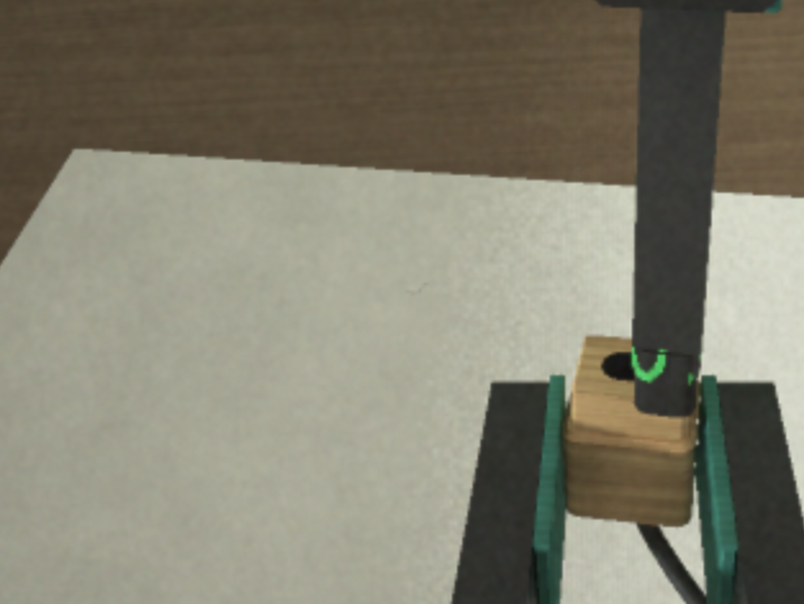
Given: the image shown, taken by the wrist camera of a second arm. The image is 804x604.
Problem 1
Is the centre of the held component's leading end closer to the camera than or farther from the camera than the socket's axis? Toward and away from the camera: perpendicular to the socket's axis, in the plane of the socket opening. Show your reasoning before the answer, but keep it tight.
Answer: Leading end at (664, 407), socket at (633, 366)
Gap along the axis ≈ 0.9 mm
Pushed straight in, it lands at (664, 412)
Its miss has a component of 44.4 px closer to the camera
Scale that way ≈ 5.12 px/mm
Offset = 44.4 / 5.12 = 8.7 mm
Answer: closer
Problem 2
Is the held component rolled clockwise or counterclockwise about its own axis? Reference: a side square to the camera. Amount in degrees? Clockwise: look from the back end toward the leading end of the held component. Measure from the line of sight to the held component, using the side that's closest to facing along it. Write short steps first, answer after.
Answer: Across its leading end, its midline runs from (635, 404) to (693, 411)
Square to the camera, that would run from (635, 405) to (693, 409)
So it's rolled about 6° clockwise
Answer: clockwise, 6 deg
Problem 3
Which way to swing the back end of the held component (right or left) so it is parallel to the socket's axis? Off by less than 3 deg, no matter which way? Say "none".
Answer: none
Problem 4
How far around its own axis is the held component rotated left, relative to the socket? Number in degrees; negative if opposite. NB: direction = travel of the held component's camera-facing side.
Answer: 4
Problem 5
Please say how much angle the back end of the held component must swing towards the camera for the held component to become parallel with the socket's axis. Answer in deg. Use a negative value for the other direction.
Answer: 17
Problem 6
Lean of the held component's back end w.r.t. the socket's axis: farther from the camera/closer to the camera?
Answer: farther
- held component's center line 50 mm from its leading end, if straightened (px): (676, 65)
